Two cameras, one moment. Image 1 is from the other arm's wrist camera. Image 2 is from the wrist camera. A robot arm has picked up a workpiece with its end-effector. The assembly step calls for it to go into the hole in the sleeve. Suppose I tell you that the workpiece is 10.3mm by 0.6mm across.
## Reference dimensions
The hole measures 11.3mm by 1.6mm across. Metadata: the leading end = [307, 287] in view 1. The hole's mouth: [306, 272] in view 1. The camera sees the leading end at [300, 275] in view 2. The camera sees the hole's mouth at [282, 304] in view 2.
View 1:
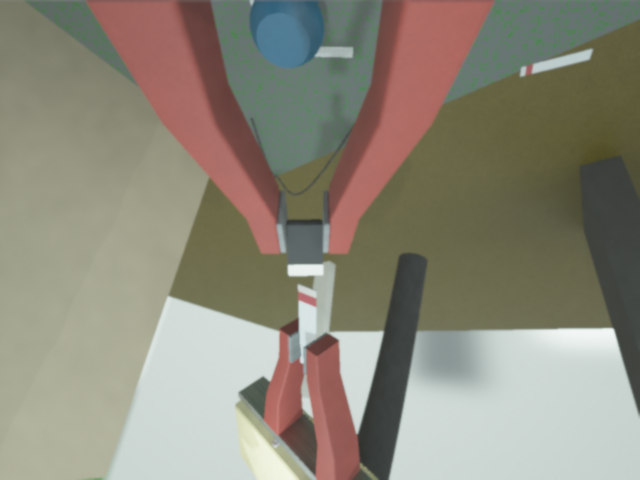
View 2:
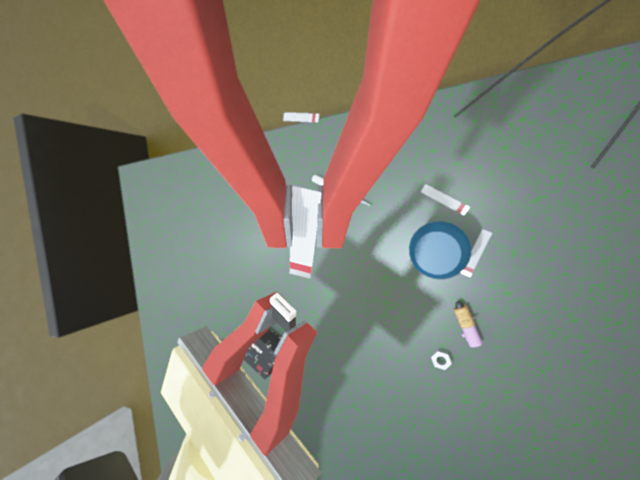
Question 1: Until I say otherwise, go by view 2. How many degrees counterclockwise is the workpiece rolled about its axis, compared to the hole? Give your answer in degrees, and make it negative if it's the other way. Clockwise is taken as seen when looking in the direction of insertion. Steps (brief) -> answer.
Across its leading end, its midline runs from [289, 272] to [310, 277]
Matched to the hole, that would run from [292, 268] to [307, 282]
So it's rolled about 31° counterclockwise
=> +31
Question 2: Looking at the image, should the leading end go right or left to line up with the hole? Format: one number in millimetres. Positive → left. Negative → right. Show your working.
Leading end at [300, 275], hole at [282, 304]
Gap along the axis ≈ 16.2 mm
Pushed straight in, it lands at [299, 291]
Its miss has a component of 16.9 px right
Scale that way ≈ 1.94 px/mm
Offset = 16.9 / 1.94 = 8.7 mm
=> +8.7
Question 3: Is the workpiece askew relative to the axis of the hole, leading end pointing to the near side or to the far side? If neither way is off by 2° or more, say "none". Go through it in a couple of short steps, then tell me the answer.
Leading end at [300, 275]
50 mm back along its center line: [306, 200]
If it were straight, that would be at [301, 200]
The difference has a component of 0.3 px to the far side
At about 1.93 px/mm, that's 0.3 / 1.93 = 0.2 mm
Its tail end leans asin(0.2 / 50) = 0° that way
=> none
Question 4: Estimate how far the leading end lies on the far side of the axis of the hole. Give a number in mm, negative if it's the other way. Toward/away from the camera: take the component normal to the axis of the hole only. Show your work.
View 2: leading end at [300, 275], hole at [282, 304]
View 1: leading end at [307, 287], hole at [306, 272]
Let g be the gap along the axis, d the offset away from view 2's camera, and s the offset to the right in view 2
s ≈ 8.7 mm
In view 2 it looks 13.3 mm out along the axis: 0.46 g + 0.89 d - 0.05 s = 13.3
In view 1 it looks 7.4 mm out along the axis: 0.84 g - 0.34 d - 0.43 s = 7.4
Solving: g = 16.1 mm, d = 7.1 mm
=> +7.1
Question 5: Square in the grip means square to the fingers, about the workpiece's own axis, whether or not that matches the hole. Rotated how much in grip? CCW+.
-14°
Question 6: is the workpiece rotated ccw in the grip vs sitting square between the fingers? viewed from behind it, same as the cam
no
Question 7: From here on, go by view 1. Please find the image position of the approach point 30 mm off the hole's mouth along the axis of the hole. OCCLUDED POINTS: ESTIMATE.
[308, 325]
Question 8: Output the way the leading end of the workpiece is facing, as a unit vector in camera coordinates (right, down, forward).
[0.00, -0.88, -0.47]
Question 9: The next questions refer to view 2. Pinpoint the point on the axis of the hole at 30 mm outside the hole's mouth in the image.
[281, 272]
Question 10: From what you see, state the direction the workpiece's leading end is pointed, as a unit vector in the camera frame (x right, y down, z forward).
[-0.08, 0.64, 0.77]
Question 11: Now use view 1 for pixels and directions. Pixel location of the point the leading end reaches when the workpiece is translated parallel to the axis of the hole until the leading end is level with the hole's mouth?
[306, 258]
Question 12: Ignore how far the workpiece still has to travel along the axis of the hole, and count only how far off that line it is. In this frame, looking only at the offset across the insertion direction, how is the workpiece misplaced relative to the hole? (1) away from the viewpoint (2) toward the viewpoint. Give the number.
1
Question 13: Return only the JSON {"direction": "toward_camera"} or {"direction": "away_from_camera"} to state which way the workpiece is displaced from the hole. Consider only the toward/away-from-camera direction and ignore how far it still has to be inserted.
{"direction": "away_from_camera"}
